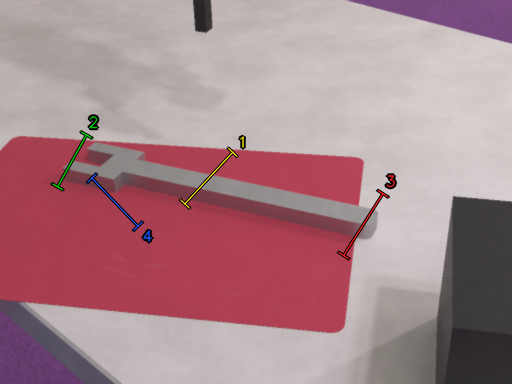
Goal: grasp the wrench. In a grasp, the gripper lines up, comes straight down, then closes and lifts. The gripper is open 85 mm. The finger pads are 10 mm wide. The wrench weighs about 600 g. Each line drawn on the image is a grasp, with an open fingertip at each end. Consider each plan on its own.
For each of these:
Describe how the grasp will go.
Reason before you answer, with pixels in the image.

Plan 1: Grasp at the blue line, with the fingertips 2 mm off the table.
Open fingertips: [91, 178] and [137, 226]
Way in: a finger hits the wrench at [84, 168].
Answer: A finger hits the wrench on the way in.

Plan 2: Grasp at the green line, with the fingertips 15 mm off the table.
Open fingertips: [57, 186] and [86, 135]
Way in: clear.
Between the pads: nothing. They close 2 mm short of it.
Answer: The fingers miss it, and close on air.

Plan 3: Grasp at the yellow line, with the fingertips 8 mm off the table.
Open fingertips: [184, 203] and [232, 152]
Way in: clear.
The fingers overlap it by 4 mm from their tips.
Width at the pads: 21 mm
Once gripped, the pads press on it head-on.
Weight: about 600 g
Center of mass: [203, 187], 1 mm horizontally from the middle of where it's gripped
The pads can hold that.
Answer: It's held firmly, and lifts cleanly.
